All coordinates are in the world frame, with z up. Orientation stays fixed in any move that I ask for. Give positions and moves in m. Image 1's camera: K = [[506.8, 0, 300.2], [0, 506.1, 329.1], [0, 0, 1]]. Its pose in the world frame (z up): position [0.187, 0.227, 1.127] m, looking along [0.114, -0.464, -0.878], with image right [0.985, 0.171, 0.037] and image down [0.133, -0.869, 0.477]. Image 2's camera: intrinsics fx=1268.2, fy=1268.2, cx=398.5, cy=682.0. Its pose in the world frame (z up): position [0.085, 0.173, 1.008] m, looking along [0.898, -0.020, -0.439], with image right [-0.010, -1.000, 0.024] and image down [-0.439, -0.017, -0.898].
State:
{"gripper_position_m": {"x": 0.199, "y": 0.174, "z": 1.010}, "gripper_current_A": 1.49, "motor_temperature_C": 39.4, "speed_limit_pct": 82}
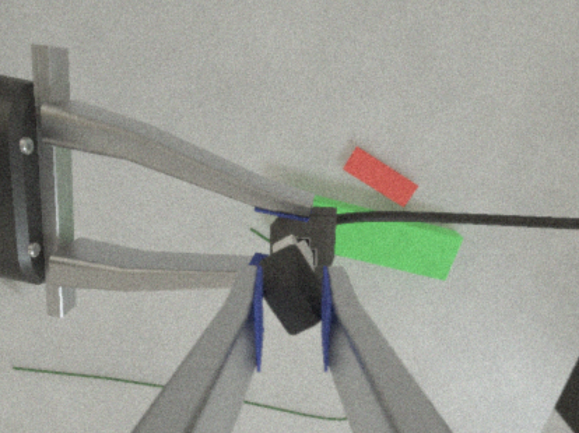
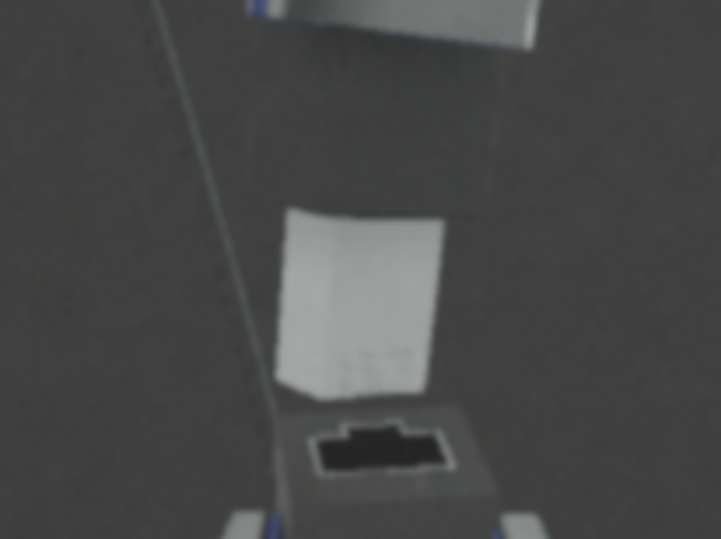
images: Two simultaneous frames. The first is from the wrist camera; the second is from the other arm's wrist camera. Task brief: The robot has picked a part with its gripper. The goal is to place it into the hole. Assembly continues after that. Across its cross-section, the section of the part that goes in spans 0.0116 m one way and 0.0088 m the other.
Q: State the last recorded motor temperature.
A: 39.4 C
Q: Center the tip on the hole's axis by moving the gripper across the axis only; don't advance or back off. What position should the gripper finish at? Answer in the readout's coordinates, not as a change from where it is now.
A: {"x": 0.200, "y": 0.171, "z": 1.010}
